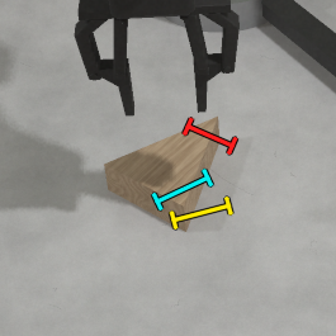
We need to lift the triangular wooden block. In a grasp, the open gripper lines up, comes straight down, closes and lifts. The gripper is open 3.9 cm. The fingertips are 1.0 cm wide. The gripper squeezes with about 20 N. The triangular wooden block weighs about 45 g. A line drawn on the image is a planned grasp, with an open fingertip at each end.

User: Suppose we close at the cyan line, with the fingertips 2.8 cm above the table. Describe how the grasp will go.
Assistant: The fingers miss it, and close on air.
